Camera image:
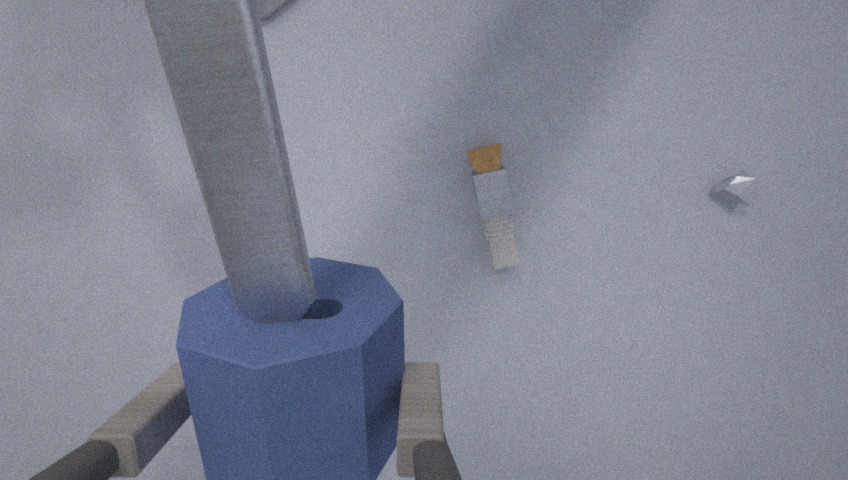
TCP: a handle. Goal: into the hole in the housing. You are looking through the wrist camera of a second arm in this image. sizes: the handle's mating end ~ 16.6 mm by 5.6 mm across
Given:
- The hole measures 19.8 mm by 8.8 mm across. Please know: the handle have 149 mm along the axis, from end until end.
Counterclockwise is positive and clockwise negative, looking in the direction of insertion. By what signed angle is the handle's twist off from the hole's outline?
+2.5°

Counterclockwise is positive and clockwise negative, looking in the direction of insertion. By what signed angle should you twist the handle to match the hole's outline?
-2.5°

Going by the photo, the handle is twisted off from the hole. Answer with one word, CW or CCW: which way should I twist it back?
CW

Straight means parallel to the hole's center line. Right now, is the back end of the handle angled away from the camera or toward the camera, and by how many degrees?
Toward the camera, 3.3 degrees

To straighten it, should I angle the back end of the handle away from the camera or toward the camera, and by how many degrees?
Away from the camera, 3.3 degrees

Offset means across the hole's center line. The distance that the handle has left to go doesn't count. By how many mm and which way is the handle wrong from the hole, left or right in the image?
3.7 mm left

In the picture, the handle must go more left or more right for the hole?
More right

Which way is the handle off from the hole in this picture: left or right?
left

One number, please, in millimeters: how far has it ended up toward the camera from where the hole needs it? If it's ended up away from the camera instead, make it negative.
+3.7 mm

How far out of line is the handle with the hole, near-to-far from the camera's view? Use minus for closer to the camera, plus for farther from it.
-3.7 mm

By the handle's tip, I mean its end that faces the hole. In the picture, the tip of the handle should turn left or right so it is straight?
left

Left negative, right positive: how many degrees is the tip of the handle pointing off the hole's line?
5.5°
